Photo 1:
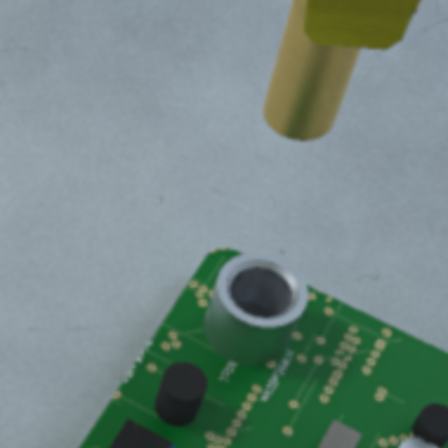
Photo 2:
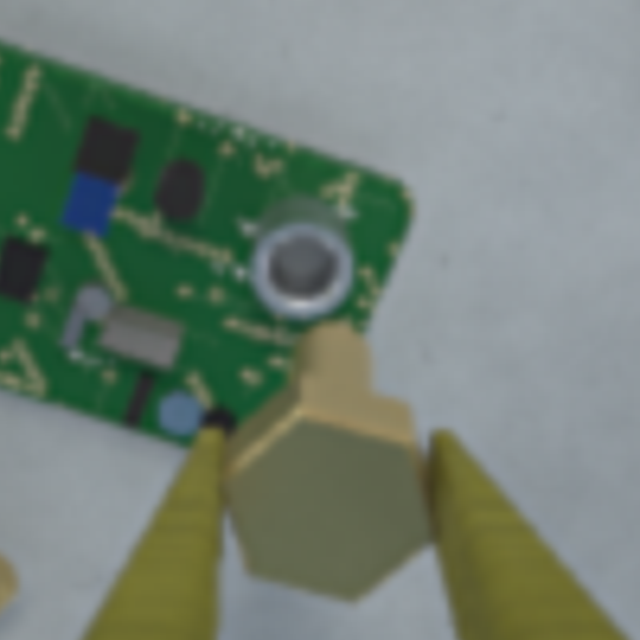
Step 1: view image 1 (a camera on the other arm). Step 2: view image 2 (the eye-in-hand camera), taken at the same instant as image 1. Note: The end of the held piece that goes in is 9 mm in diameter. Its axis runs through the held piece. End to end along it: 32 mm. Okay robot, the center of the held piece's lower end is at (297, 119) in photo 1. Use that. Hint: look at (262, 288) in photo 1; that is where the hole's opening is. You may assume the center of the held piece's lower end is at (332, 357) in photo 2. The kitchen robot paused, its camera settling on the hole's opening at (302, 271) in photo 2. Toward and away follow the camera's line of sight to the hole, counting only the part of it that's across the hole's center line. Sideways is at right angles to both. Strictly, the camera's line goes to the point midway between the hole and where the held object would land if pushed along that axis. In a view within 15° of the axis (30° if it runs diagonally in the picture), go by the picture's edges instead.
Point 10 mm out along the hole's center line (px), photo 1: (279, 246)
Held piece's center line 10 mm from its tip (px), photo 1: (316, 60)
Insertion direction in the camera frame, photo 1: [-0.03, 0.50, 0.86]
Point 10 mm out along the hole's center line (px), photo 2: (303, 303)
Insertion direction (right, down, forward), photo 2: [0.02, -0.34, 0.94]
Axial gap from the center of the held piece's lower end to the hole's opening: 30.8 mm
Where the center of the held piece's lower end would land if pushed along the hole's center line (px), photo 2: (325, 250)
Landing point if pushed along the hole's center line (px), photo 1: (243, 269)
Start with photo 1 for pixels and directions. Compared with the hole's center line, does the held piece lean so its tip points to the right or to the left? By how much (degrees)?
1.4° right
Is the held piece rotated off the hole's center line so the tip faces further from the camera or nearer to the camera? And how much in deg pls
2.6° further
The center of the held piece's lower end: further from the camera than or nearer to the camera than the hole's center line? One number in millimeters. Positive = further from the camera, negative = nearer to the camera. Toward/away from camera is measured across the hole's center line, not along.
2.3
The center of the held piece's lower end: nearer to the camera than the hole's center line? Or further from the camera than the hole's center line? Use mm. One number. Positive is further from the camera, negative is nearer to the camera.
2.3
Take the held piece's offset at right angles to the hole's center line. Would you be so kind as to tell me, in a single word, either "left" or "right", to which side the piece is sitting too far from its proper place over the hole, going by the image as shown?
left
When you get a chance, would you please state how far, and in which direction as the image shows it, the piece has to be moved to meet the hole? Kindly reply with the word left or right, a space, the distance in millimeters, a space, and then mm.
right 3.5 mm
